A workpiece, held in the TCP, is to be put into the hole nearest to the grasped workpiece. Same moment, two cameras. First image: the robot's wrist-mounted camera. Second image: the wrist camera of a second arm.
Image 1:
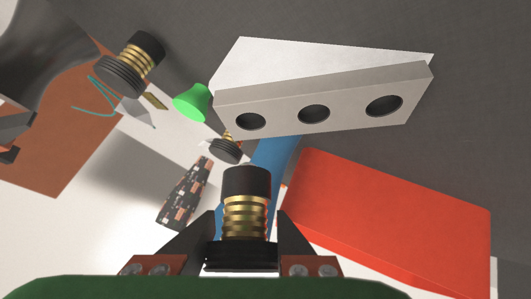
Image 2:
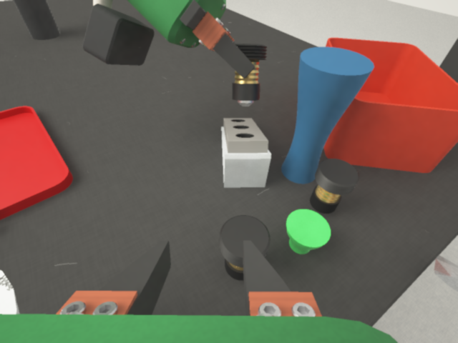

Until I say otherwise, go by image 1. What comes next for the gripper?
It's lined up and straight, so push it straight in.
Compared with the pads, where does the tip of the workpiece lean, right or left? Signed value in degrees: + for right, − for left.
0
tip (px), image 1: (247, 164)
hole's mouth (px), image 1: (250, 122)
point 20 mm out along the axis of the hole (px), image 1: (249, 153)
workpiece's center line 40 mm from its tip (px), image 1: (243, 250)
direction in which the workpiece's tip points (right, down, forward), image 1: [0.01, -0.88, 0.48]
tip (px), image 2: (245, 106)
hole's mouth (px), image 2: (244, 135)
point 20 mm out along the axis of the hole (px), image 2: (245, 113)
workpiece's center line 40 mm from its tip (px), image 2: (247, 56)
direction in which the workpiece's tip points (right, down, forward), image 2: [-0.01, 0.92, 0.39]
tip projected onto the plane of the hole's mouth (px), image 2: (244, 135)
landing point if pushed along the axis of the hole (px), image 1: (250, 121)
